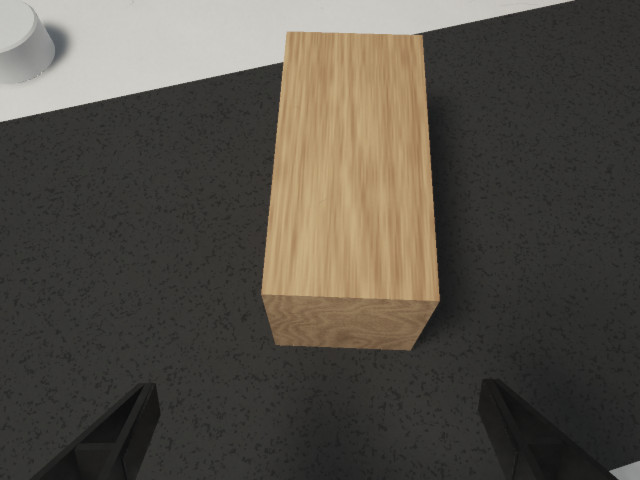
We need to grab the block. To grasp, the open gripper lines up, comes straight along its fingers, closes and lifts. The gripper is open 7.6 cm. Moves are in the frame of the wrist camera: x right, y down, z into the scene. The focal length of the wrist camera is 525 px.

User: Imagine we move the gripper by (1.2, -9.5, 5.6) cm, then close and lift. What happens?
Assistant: The fingers miss it, and close on air.

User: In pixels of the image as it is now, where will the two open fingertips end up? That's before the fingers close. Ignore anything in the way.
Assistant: (243, 72) and (464, 70)
